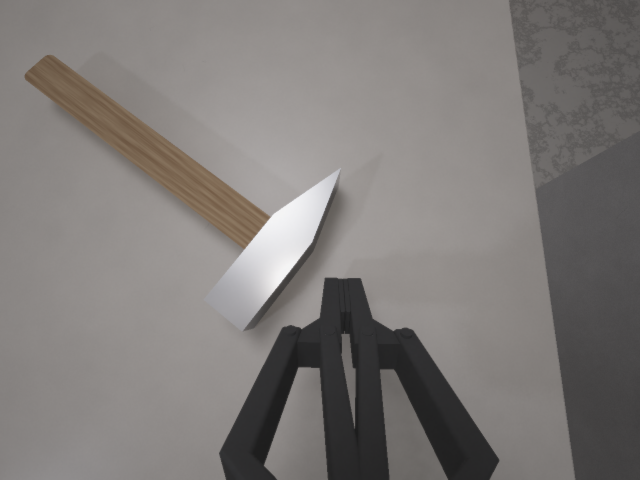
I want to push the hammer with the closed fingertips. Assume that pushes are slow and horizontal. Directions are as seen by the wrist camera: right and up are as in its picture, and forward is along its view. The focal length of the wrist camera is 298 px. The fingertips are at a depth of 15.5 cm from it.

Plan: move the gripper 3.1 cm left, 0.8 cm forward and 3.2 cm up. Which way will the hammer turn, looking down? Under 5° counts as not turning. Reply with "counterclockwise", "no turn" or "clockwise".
counterclockwise

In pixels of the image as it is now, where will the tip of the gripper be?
[285, 227]

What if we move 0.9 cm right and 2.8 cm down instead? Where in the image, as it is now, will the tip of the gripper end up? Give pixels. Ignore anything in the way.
[360, 342]

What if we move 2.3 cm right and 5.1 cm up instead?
[386, 190]

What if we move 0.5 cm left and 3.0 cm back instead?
[336, 300]

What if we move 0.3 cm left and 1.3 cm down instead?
[335, 313]
